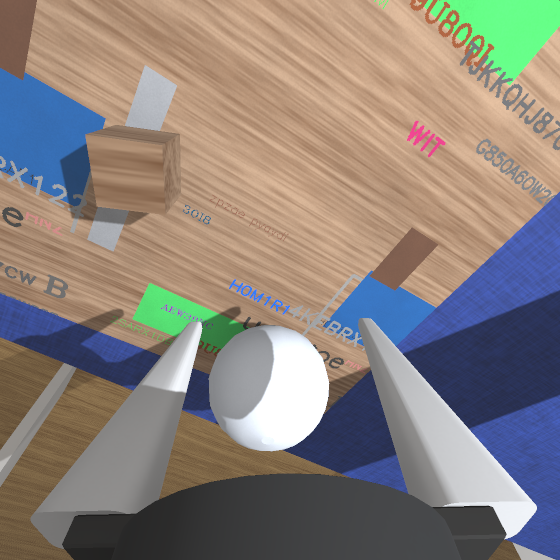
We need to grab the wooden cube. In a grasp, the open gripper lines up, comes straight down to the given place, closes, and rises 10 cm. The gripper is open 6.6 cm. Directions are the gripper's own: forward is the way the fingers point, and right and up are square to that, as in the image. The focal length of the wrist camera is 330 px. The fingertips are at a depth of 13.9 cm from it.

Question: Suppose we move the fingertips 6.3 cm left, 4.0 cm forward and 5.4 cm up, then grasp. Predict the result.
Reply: It's held firmly, and lifts cleanly.
